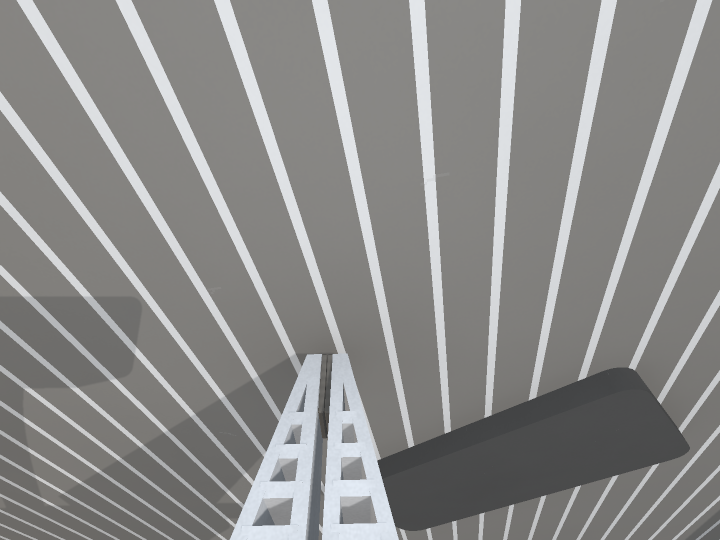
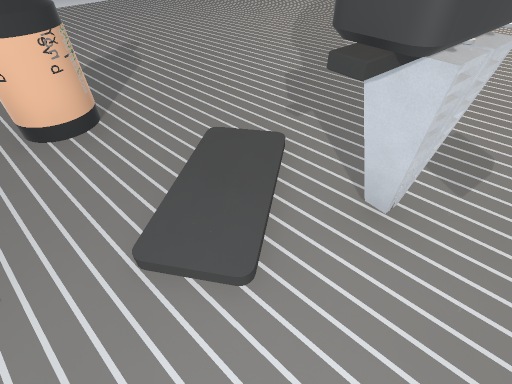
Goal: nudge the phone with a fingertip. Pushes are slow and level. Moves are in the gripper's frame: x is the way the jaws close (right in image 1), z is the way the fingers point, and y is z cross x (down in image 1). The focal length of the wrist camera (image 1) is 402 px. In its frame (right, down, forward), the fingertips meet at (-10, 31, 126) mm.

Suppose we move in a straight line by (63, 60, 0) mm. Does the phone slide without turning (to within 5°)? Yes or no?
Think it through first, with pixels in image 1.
The push goes from (328, 368) to (492, 451).
In image 1, it goes mostly right.
The center of mass is at (493, 468).
The push's line passes above the center of mass.
Pushing right, above the center of mass, turns it clockwise.
Answer: No

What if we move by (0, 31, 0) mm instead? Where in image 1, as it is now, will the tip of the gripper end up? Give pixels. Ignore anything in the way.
(334, 418)
